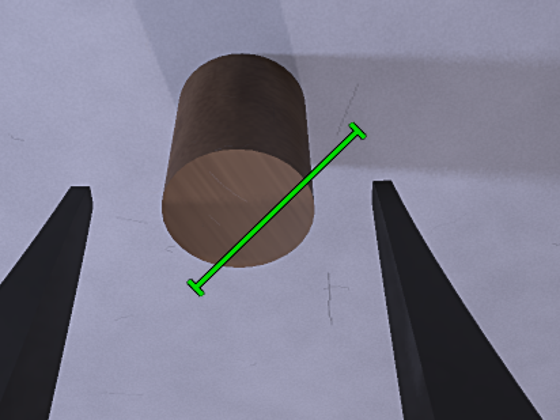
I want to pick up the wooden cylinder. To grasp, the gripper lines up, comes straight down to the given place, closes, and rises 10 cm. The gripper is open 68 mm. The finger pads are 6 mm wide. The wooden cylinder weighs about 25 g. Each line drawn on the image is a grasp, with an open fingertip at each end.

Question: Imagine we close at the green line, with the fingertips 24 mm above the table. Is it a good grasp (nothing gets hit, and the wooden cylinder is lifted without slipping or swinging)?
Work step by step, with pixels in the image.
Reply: Open fingertips: [195, 287] and [357, 130]
Way in: clear.
The fingers overlap it by 20 mm from their tips.
They only catch its edge, so the first finger pushes it aside.
Answer: No
